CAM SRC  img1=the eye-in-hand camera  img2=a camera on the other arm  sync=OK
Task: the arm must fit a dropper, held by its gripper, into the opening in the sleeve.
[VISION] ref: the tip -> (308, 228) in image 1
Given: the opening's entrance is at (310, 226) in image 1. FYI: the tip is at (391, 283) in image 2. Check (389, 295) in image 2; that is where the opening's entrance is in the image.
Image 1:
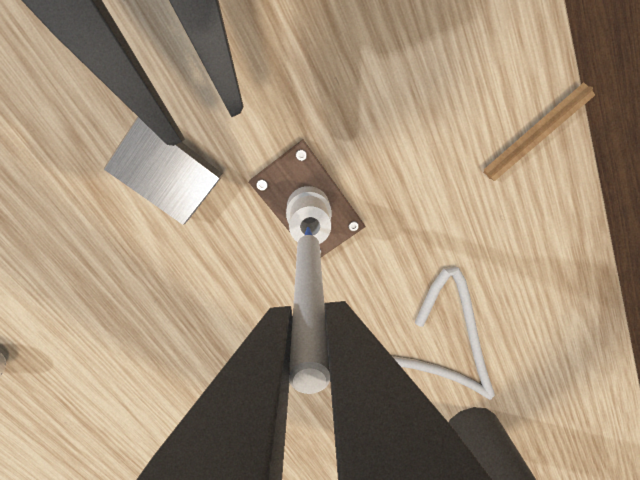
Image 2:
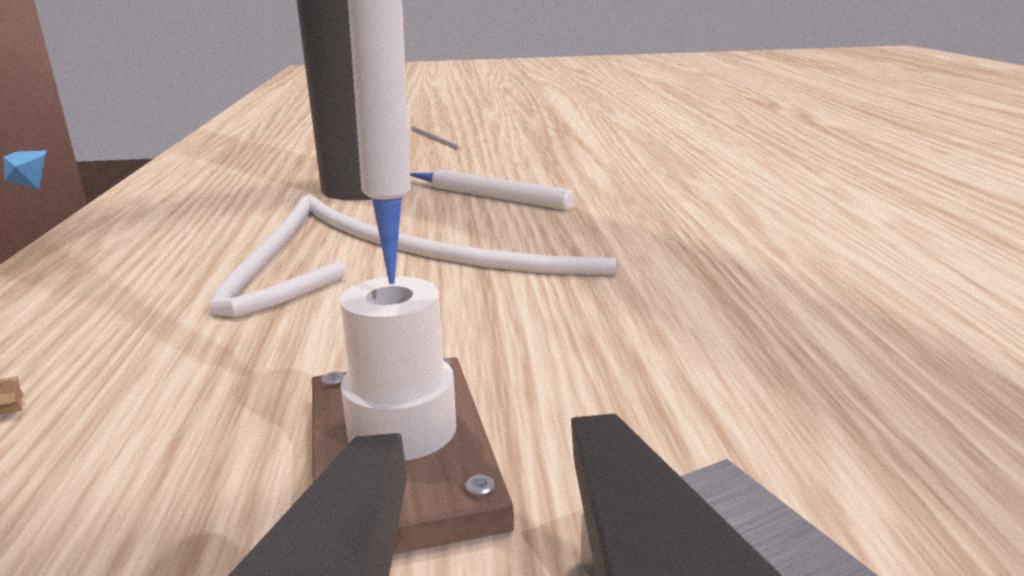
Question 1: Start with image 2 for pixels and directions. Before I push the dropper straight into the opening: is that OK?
Yes. It's lined up and straight, so slide it straight in.
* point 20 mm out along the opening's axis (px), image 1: (311, 242)
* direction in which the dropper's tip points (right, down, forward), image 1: [-0.03, -0.39, 0.92]
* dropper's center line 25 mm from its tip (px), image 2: (384, 163)
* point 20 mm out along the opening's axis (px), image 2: (380, 202)
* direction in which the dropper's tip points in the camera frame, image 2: [-0.01, 0.92, 0.39]
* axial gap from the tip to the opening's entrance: 3.0 mm
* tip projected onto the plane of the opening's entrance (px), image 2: (393, 296)
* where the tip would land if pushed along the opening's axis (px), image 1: (308, 226)
